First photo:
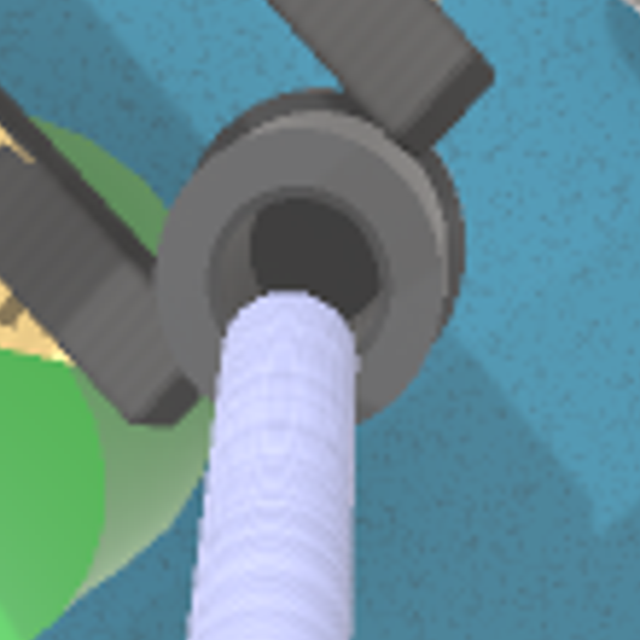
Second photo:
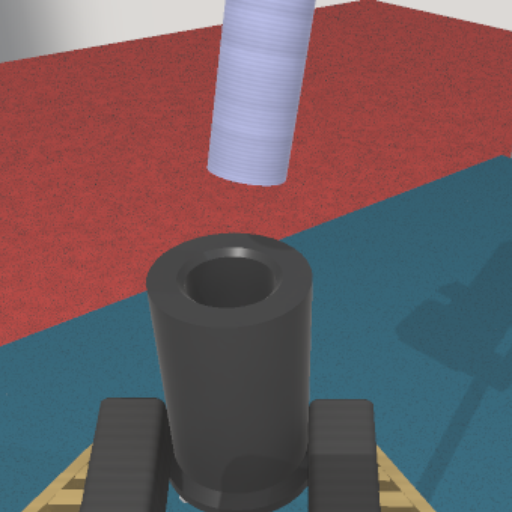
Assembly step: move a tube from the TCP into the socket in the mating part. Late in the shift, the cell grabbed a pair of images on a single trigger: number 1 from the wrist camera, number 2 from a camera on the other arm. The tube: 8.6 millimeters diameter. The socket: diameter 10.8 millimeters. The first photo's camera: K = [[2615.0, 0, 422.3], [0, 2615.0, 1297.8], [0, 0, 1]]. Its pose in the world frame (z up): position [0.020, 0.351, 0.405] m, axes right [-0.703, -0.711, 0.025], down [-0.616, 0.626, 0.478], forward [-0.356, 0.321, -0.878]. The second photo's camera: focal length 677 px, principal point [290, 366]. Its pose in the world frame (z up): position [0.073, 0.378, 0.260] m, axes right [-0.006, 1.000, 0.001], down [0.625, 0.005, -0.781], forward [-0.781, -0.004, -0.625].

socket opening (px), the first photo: [299, 285]
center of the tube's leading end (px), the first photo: [289, 359]
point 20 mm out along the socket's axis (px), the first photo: [280, 318]
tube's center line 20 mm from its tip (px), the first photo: [279, 495]
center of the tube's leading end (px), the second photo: [246, 173]
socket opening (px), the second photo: [229, 275]
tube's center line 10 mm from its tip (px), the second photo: [260, 74]
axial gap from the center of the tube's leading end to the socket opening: 11.7 mm
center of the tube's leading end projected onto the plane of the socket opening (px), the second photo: [250, 264]
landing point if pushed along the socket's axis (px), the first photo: [300, 338]
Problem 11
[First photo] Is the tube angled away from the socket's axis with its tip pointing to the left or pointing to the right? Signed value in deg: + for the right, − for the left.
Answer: -1
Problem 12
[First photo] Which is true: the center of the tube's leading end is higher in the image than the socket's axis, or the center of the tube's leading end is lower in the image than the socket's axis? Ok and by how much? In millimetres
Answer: lower, 3.3 mm
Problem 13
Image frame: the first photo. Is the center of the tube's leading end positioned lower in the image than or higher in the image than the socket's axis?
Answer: lower
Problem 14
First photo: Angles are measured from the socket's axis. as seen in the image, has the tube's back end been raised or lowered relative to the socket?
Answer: it's been lowered.
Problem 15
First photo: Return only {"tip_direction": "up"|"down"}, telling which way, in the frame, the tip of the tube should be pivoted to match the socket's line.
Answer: {"tip_direction": "down"}
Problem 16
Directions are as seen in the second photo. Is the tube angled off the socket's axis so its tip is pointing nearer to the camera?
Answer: yes
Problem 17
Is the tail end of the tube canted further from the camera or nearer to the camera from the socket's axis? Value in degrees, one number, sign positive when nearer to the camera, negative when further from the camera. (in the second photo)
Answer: -11
